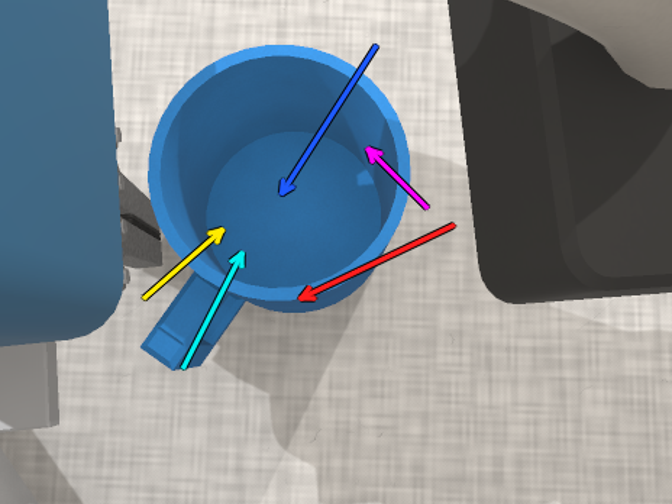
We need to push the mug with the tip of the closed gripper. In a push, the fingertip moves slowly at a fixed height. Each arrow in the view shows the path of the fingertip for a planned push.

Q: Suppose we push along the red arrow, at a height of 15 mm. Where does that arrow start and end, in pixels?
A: From [453, 225] to [301, 298]

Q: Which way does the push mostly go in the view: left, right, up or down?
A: left

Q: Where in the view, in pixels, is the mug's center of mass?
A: [279, 215]

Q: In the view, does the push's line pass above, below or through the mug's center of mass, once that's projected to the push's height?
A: Below it

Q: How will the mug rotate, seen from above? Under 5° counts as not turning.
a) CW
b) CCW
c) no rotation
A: a
